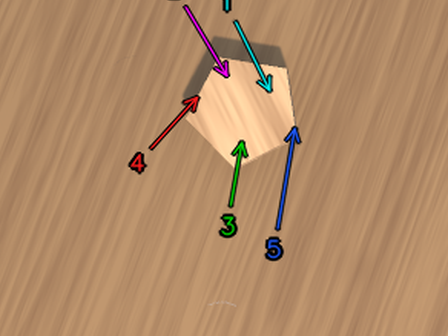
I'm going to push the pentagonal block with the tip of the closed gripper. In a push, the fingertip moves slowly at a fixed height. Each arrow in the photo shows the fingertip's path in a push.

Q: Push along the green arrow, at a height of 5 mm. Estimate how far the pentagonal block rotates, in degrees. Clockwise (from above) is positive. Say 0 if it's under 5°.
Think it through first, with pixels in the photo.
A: The push goes from (230, 205) to (241, 142).
In the photo, it goes mostly up.
The center of mass is at (246, 110).
The push's line passes through the center of mass.
Pushing up, through the center of mass, slides it with almost no turn.
Answer: 0
